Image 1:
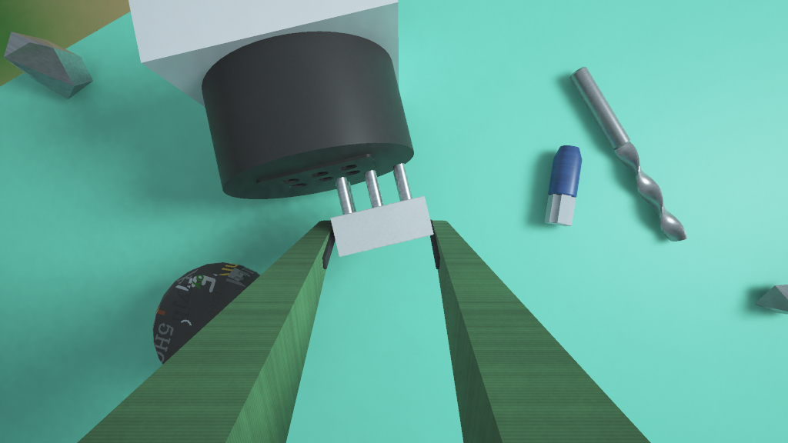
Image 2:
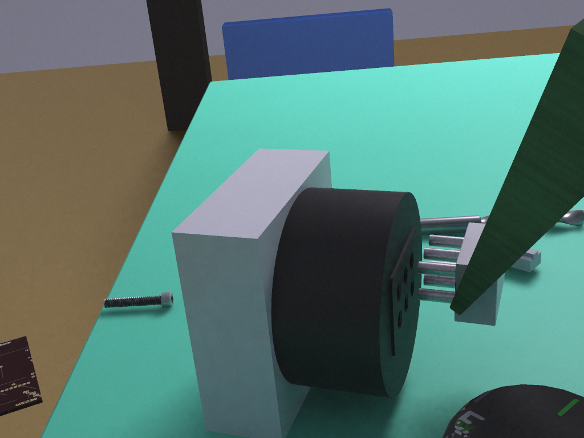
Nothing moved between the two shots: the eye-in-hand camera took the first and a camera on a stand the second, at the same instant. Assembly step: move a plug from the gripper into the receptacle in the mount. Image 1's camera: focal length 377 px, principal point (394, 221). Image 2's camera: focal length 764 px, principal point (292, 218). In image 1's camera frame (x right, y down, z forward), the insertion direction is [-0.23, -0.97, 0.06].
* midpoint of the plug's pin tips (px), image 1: (370, 174)
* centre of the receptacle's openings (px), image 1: (322, 177)
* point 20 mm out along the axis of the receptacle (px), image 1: (332, 223)
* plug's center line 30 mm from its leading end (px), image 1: (386, 244)
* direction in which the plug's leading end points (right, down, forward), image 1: [-0.23, -0.97, 0.04]
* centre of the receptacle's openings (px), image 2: (406, 289)
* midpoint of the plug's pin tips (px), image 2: (424, 266)
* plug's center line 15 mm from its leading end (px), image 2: (462, 270)
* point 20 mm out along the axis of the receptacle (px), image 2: (458, 294)
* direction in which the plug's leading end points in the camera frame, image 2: [-0.94, -0.08, 0.33]
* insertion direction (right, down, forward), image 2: [-0.94, -0.06, 0.33]
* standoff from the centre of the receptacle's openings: 0.35 cm
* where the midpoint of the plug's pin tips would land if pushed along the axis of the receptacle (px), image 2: (415, 265)
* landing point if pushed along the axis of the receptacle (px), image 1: (368, 166)
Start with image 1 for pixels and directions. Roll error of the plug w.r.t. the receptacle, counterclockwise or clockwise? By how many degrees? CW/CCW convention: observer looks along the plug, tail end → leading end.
clockwise, 0.8°
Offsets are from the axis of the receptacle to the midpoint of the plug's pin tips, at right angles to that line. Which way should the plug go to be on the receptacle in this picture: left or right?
left
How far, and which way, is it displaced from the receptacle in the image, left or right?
19.7 mm right
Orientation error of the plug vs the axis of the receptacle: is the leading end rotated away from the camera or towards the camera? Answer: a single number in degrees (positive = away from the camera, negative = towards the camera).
-1.0
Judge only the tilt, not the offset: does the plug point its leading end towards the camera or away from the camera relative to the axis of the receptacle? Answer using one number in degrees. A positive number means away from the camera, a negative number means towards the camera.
-1.0
